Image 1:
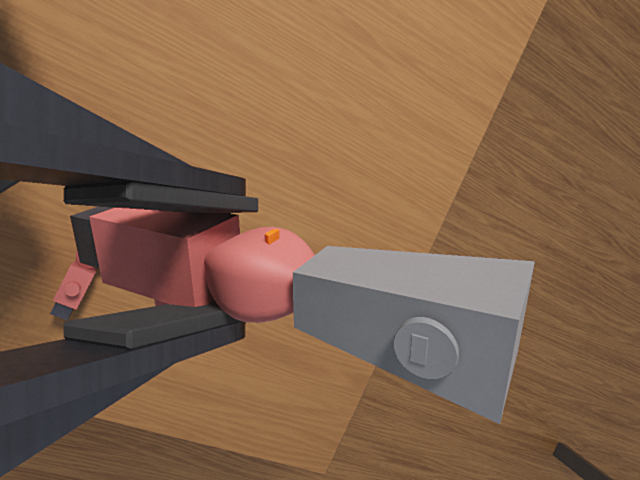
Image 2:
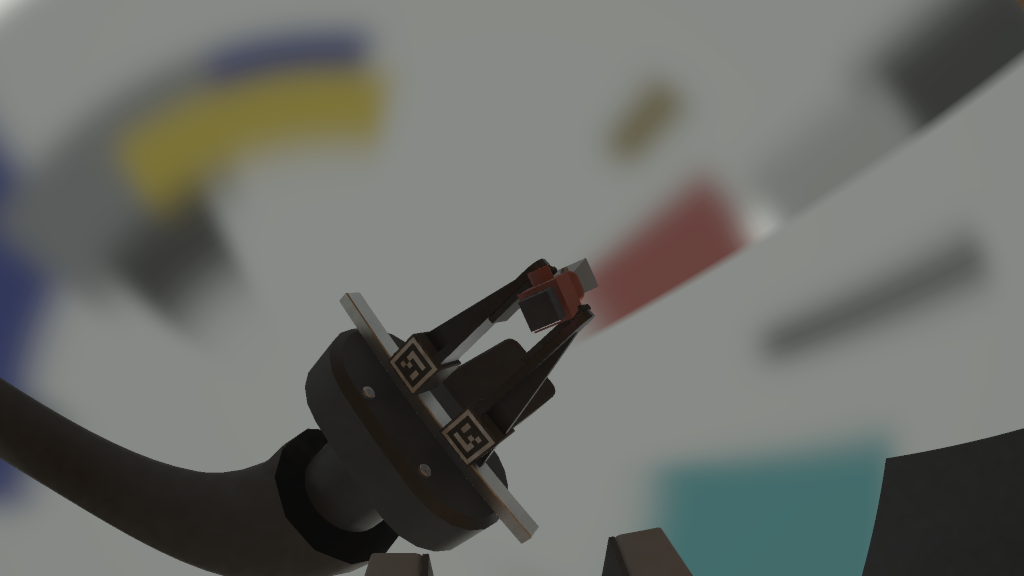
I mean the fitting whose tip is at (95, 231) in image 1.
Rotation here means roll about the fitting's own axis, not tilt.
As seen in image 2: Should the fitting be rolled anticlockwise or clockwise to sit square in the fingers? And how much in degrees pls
19.6° anticlockwise

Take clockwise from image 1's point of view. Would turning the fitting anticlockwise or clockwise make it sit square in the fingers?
clockwise
